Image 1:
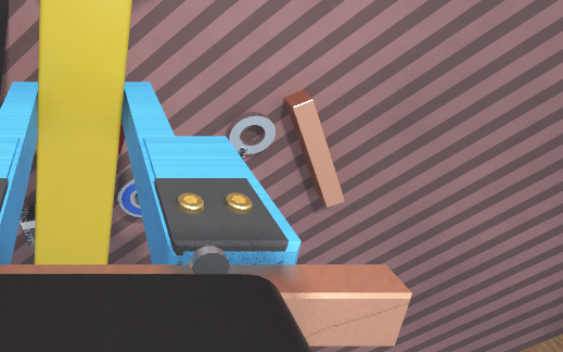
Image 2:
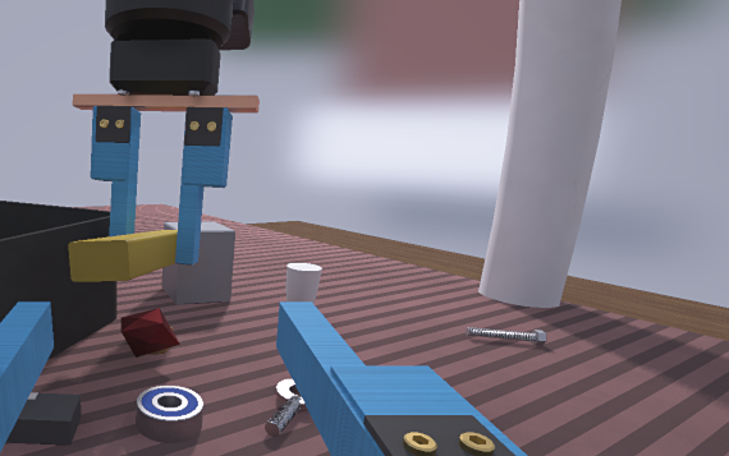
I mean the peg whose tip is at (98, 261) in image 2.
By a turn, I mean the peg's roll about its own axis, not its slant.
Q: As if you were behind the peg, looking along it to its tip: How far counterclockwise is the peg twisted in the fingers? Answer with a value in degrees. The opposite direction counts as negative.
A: -7
